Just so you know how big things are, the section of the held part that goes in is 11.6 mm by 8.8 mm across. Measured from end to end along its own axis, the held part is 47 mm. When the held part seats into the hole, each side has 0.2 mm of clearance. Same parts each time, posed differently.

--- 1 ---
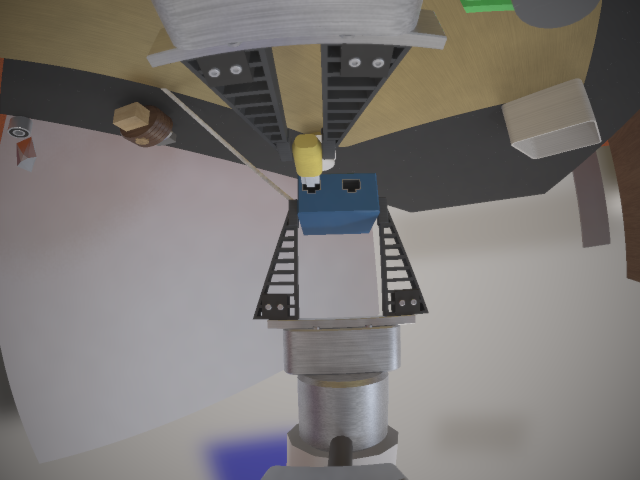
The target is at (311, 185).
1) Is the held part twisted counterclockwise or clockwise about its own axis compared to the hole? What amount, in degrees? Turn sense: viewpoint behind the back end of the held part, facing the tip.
0 deg

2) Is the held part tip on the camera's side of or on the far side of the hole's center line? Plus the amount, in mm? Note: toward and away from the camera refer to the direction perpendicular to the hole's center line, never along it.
0.0 mm

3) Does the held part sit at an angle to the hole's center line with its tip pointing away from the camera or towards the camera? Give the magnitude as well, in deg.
0 deg
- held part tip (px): (310, 179)
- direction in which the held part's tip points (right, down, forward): [0.03, 0.28, 0.96]

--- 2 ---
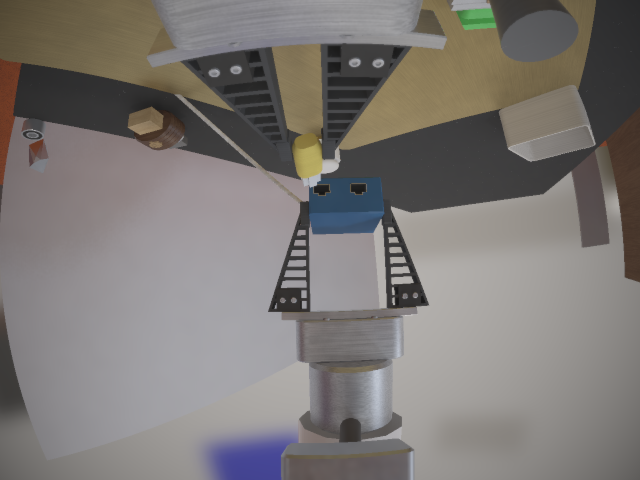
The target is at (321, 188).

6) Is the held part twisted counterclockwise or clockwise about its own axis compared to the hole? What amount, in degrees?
counterclockwise, 20 deg

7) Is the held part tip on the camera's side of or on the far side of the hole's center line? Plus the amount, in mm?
camera's side, 4.8 mm

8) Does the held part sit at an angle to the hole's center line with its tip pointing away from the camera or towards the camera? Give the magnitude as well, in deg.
0 deg
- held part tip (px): (310, 179)
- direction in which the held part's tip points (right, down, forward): [0.03, 0.28, 0.96]

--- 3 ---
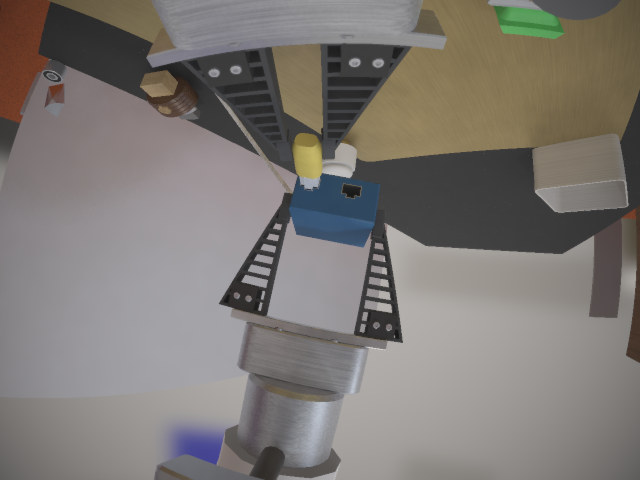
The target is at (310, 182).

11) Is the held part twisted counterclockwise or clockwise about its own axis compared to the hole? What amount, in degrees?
0 deg

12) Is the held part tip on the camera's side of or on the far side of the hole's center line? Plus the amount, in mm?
far side, 0.1 mm

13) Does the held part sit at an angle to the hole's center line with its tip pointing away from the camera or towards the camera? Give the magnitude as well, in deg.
0 deg
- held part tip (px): (310, 181)
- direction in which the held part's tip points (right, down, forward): [0.02, 0.32, 0.95]

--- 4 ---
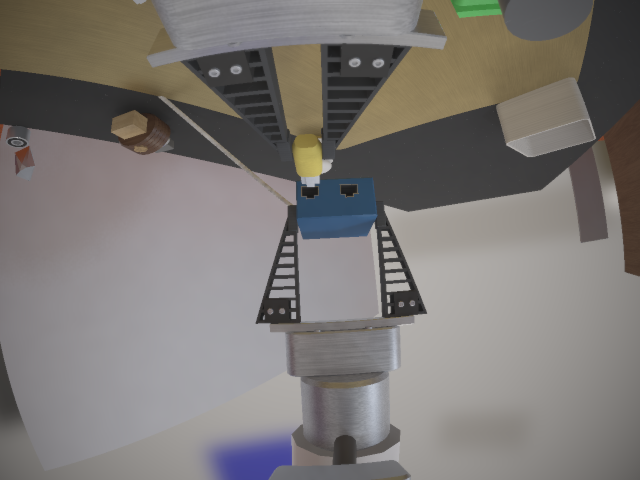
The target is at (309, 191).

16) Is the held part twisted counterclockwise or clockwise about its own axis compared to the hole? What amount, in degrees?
clockwise, 1 deg

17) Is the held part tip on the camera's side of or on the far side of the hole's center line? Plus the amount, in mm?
far side, 2.0 mm

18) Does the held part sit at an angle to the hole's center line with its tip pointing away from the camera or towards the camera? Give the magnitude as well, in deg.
0 deg
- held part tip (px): (310, 179)
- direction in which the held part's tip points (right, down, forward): [0.03, 0.28, 0.96]

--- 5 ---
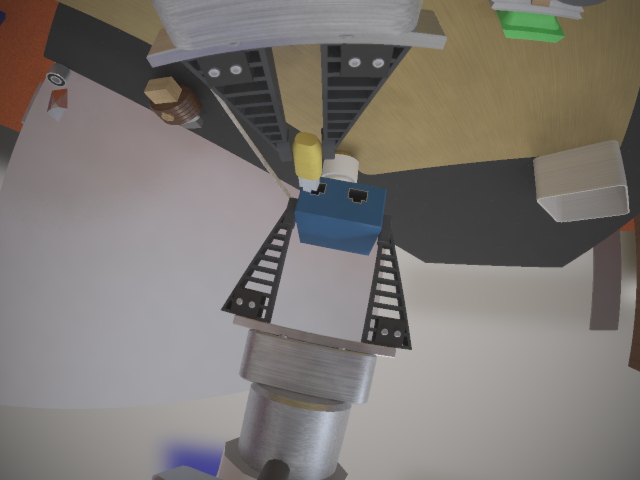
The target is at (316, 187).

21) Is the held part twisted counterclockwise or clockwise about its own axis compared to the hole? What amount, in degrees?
clockwise, 7 deg

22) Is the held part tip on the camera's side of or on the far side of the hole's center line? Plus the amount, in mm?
far side, 2.0 mm

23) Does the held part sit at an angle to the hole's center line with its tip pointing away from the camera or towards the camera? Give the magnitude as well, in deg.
0 deg
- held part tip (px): (309, 184)
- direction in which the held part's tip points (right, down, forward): [0.01, 0.38, 0.92]

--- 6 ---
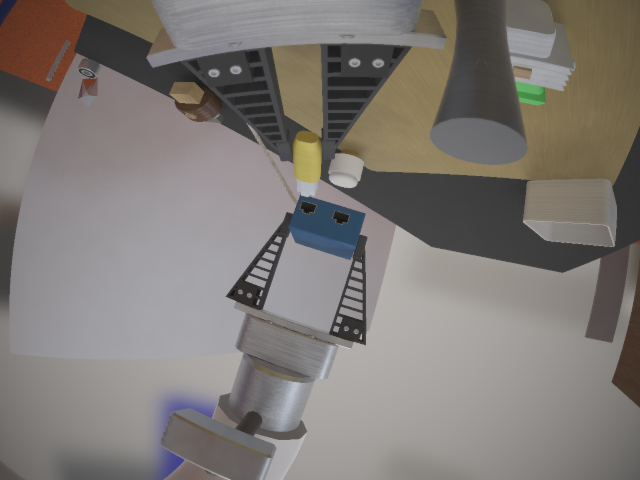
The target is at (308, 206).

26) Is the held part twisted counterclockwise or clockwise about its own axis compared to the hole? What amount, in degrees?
counterclockwise, 1 deg

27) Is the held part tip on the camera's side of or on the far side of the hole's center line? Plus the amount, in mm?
camera's side, 6.1 mm

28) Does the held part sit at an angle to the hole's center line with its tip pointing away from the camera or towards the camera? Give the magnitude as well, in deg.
towards, 13 deg
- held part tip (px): (307, 190)
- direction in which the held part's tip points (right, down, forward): [-0.03, 0.49, 0.87]

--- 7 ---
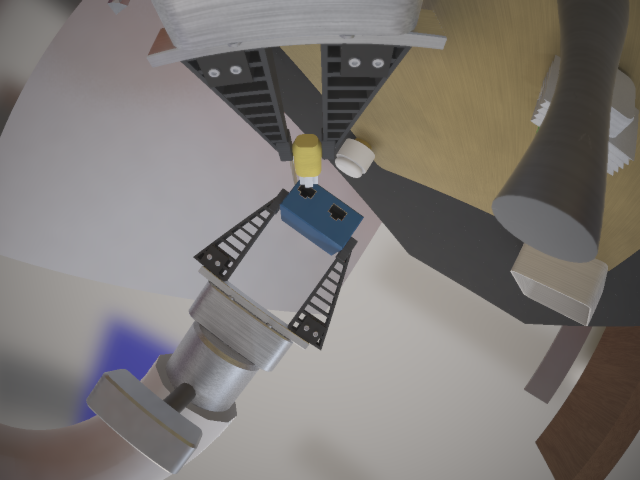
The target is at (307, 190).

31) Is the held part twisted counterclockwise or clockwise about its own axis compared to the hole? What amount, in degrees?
counterclockwise, 36 deg

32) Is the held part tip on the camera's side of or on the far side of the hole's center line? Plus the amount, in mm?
far side, 0.1 mm

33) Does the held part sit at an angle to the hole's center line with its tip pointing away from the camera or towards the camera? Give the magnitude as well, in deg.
towards, 5 deg
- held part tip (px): (309, 179)
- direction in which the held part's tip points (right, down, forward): [0.00, 0.28, 0.96]

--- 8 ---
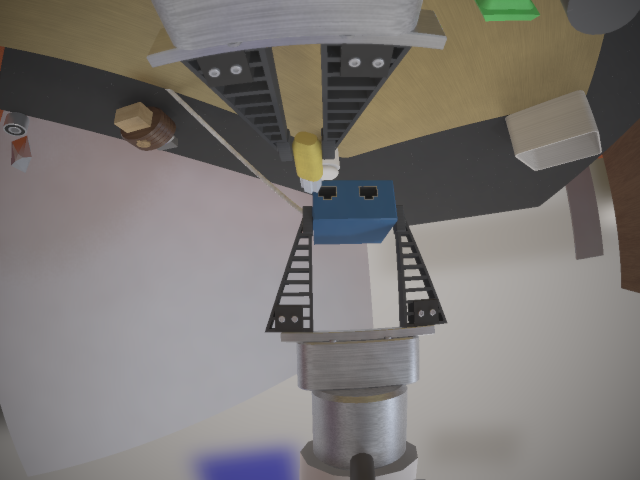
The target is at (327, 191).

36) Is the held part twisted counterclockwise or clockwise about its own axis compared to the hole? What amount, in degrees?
clockwise, 25 deg

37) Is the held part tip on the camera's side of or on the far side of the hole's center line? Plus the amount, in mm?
far side, 1.9 mm

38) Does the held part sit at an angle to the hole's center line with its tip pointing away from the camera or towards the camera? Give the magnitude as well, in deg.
towards, 6 deg
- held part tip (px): (311, 186)
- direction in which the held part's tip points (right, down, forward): [0.04, 0.41, 0.91]
